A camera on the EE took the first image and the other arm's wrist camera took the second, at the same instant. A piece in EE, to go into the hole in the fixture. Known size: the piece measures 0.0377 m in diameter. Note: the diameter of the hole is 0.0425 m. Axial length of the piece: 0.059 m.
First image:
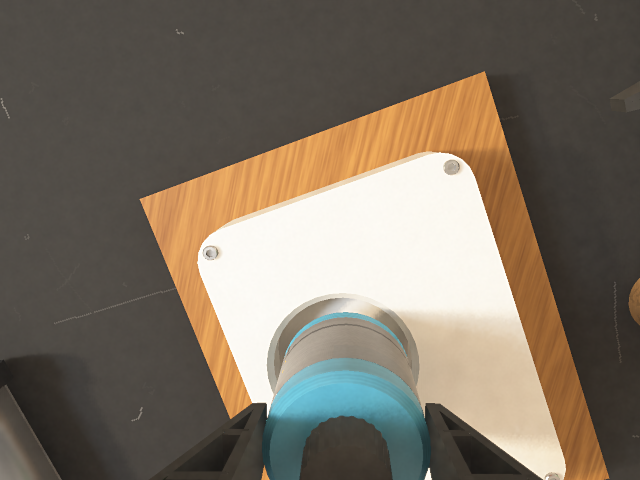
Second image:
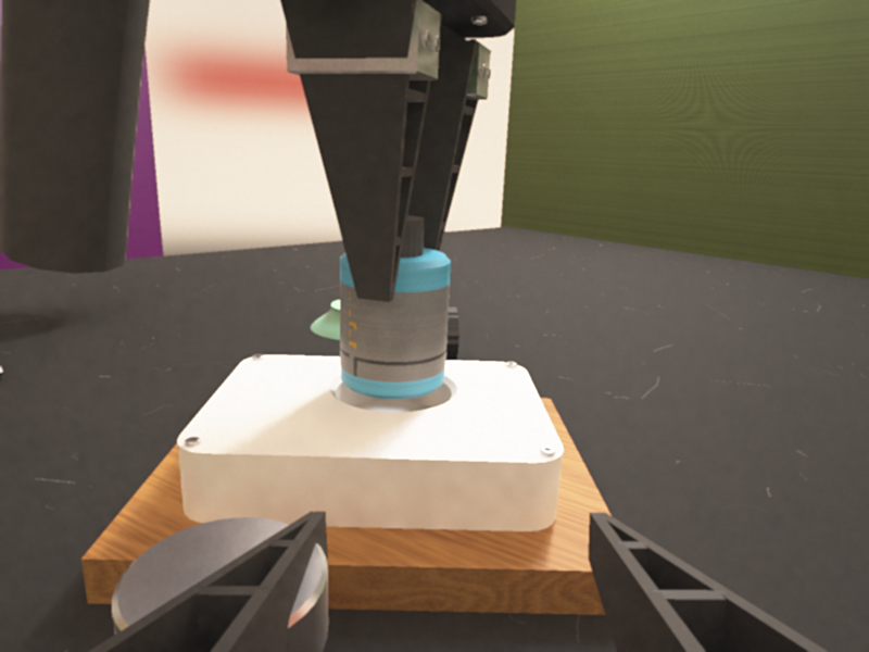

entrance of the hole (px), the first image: (342,366)
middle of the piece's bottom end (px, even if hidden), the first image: (345,370)
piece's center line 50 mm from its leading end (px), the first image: (345,464)
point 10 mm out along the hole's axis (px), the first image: (342,380)
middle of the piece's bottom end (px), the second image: (392,381)
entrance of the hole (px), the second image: (394,386)
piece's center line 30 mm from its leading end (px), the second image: (394,300)
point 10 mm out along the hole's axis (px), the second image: (394,360)
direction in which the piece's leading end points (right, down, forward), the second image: [-0.04, 0.96, 0.29]
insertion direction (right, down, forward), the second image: [-0.04, 0.96, 0.29]
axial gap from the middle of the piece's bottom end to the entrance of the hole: 2.2 mm
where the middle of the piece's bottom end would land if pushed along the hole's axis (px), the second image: (392,387)
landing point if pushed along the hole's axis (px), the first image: (345,367)
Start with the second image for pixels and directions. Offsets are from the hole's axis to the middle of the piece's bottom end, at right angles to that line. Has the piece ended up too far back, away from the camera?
No
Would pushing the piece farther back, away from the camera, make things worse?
No
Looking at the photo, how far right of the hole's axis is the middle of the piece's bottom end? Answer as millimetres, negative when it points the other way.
-0.5
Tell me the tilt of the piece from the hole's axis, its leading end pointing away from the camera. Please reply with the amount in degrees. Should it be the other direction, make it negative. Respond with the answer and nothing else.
0
